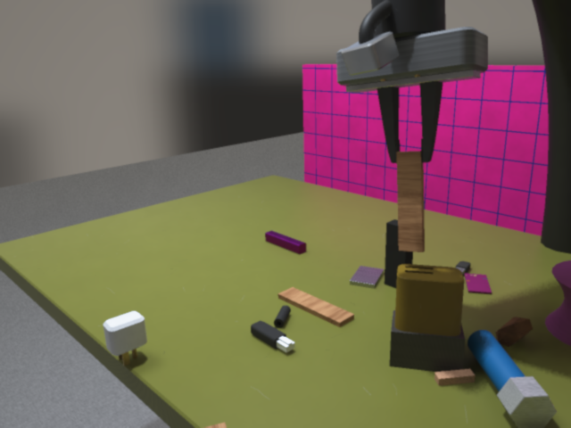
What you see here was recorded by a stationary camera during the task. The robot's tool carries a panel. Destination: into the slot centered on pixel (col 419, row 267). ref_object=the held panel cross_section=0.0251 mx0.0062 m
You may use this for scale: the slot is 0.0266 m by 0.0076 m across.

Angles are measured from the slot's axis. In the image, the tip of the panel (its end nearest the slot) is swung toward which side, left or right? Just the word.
right

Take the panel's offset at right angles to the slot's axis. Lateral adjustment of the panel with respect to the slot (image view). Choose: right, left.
Right

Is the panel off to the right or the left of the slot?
It's off to the left.

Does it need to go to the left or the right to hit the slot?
right
